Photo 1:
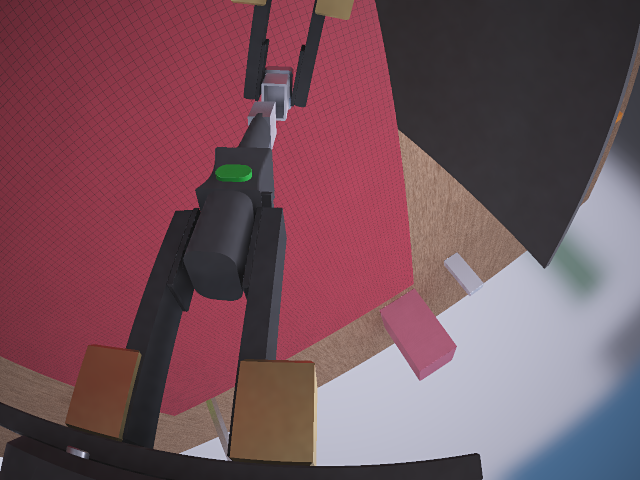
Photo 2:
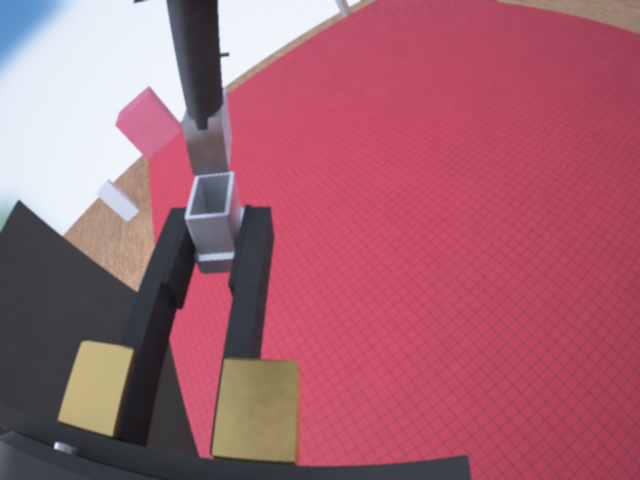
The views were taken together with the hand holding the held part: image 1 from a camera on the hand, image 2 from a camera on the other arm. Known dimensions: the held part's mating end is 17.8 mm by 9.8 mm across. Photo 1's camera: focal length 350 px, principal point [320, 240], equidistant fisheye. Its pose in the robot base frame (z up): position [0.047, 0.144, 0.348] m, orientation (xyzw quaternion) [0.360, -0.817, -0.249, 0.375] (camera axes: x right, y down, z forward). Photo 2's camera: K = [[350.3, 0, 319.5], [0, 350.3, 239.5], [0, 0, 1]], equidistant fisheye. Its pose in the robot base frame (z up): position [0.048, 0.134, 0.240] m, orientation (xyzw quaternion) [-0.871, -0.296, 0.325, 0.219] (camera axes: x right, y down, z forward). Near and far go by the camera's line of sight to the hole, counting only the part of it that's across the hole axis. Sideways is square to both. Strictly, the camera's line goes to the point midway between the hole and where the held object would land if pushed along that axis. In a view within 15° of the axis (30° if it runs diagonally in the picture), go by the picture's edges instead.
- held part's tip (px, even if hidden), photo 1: [266, 117]
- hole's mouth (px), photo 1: [273, 102]
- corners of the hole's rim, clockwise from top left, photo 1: [263, 85], [284, 86], [283, 118], [263, 117]
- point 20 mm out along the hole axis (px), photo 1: [268, 120]
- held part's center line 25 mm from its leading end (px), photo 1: [256, 143]
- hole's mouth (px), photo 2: [210, 193]
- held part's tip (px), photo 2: [213, 157]
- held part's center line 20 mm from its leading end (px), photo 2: [203, 93]
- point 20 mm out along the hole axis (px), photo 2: [196, 134]
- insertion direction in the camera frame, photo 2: [0.00, 0.69, 0.73]
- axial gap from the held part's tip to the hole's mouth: 10.3 mm
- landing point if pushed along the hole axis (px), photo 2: [220, 185]
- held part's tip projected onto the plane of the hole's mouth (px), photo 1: [268, 108]
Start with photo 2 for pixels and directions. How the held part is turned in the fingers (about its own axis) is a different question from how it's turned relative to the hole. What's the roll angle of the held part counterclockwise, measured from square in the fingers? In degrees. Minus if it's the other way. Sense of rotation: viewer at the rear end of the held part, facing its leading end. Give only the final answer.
-4
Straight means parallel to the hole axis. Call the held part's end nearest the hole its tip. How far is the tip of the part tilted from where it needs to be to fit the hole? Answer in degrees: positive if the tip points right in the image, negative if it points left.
-2°
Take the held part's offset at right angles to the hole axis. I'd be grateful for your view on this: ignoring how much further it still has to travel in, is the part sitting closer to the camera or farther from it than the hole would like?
farther
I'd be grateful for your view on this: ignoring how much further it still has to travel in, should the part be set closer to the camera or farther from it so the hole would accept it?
closer
